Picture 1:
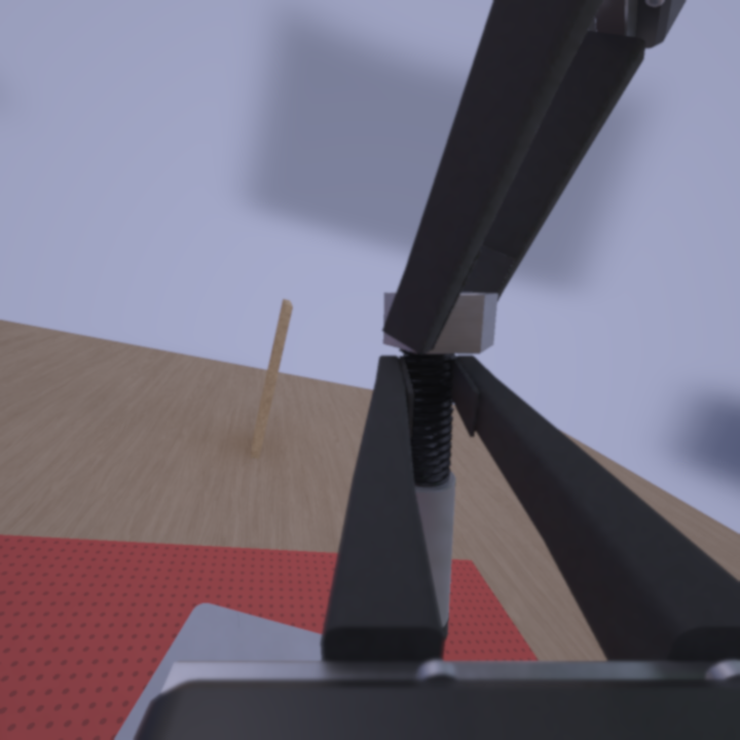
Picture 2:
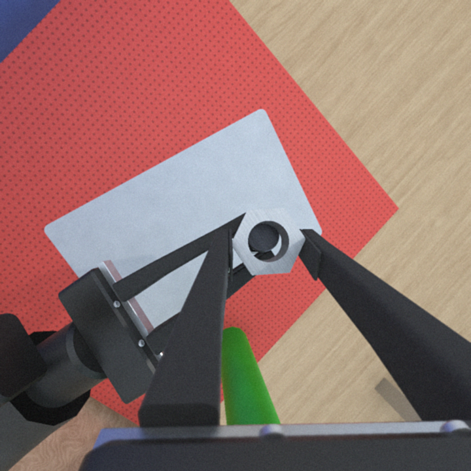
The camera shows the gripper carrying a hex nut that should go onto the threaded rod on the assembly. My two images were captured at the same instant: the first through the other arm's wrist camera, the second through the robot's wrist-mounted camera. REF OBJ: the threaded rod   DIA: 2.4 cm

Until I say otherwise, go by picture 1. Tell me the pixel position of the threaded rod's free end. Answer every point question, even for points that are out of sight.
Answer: (427, 345)
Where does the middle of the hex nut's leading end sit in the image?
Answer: (438, 344)
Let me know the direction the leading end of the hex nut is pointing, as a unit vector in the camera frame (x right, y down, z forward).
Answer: [-0.01, 0.98, 0.21]
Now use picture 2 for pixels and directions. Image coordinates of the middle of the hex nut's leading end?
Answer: (263, 241)
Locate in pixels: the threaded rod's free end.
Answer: (262, 235)
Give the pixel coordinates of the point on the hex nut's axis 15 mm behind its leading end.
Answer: (267, 241)
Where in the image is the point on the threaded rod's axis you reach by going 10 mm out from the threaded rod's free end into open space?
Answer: (265, 234)
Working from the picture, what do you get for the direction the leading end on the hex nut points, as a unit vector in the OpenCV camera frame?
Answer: [-0.02, 0.06, 1.00]
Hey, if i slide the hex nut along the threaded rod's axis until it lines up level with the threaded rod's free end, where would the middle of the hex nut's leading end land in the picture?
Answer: (263, 241)
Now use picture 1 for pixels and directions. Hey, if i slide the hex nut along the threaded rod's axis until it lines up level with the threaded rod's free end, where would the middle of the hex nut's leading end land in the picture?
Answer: (438, 346)
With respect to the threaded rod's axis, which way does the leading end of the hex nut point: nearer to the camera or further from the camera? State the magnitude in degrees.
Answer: 1° further
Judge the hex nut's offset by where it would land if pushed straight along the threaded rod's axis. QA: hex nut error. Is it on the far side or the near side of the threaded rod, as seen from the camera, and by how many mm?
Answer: Near side, 1.7 mm
